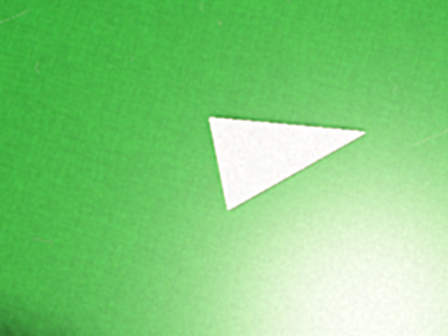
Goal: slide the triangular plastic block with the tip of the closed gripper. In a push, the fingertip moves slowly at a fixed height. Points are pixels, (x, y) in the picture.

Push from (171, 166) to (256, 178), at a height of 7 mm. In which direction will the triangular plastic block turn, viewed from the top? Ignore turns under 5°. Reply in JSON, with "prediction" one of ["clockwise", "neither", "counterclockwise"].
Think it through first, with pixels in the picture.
In the picture, it goes mostly right.
The center of mass is at (268, 154).
The push's line passes below the center of mass.
Pushing right, below the center of mass, turns it counterclockwise.
Answer: {"prediction": "counterclockwise"}
